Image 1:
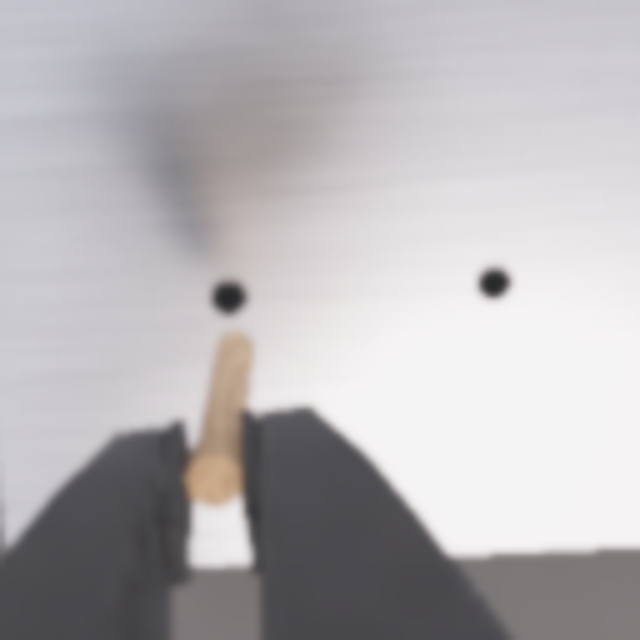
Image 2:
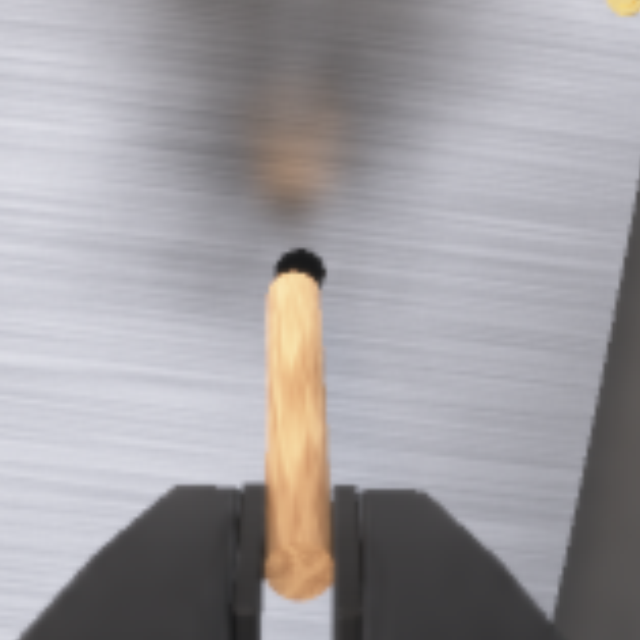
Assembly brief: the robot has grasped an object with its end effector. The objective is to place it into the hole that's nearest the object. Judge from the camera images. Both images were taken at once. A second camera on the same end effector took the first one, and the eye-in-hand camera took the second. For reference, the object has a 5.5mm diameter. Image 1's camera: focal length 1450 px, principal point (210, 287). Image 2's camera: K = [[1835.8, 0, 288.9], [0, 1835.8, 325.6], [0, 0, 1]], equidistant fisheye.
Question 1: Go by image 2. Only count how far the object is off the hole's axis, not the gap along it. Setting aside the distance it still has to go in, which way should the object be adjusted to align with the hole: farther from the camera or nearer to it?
Farther

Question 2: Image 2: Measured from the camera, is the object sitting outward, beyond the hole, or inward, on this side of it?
Inward

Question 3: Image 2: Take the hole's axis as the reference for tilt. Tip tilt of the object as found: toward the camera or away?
As found, the tip is tilted 4° toward the camera.

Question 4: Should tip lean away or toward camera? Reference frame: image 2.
away

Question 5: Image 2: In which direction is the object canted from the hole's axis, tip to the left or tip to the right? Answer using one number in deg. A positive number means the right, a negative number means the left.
-1
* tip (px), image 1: (235, 349)
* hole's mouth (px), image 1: (229, 297)
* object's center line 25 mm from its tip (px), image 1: (227, 400)
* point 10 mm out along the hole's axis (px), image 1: (227, 317)
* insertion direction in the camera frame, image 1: [0.03, -0.27, 0.96]
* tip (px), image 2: (294, 296)
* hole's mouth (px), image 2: (299, 273)
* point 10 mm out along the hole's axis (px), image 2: (299, 303)
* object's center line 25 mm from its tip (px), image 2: (296, 404)
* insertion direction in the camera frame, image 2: [0.01, -0.35, 0.94]
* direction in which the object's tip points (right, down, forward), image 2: [-0.01, -0.41, 0.91]
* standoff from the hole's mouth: 15.6 mm
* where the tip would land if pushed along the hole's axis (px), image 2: (294, 249)
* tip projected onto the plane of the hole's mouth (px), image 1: (236, 315)
